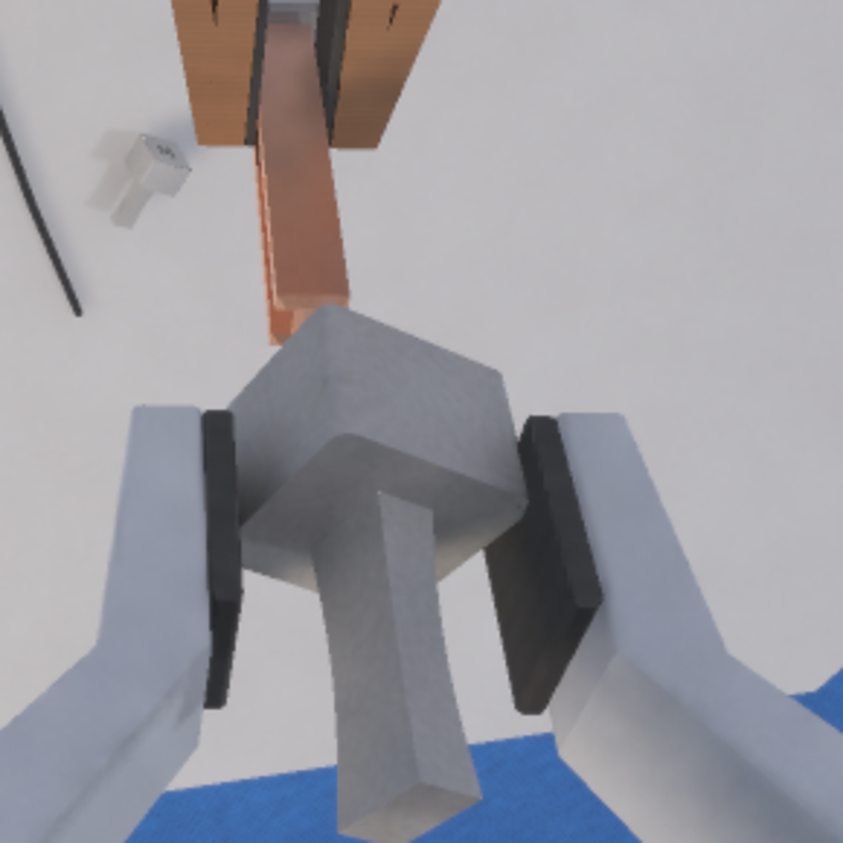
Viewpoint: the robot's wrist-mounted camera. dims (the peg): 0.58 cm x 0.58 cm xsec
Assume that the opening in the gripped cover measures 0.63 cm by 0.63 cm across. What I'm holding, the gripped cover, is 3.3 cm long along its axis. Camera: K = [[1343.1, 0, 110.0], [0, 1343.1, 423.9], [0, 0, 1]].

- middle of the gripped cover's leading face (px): [352, 401]
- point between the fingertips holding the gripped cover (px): [363, 474]
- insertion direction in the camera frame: [0.01, -0.76, 0.65]
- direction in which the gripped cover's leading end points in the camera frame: [0.01, -0.76, 0.65]
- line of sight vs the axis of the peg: 46 deg
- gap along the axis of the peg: 8.7 mm
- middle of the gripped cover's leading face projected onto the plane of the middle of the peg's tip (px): [341, 318]
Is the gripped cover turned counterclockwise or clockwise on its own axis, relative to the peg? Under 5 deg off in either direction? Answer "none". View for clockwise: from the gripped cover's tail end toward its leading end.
clockwise
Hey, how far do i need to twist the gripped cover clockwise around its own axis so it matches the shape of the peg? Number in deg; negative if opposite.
-27
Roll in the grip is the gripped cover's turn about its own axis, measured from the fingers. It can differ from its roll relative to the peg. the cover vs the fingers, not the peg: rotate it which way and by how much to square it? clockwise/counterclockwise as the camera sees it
counterclockwise, 27°
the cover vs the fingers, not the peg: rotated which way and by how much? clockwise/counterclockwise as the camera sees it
clockwise, 27°
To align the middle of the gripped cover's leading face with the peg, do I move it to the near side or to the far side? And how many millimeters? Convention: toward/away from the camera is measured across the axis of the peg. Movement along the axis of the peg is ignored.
far side, 0.5 mm
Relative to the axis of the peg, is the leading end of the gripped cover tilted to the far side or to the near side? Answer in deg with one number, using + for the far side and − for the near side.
0
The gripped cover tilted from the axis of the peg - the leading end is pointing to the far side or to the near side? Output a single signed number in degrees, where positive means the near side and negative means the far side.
0
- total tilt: 0 deg
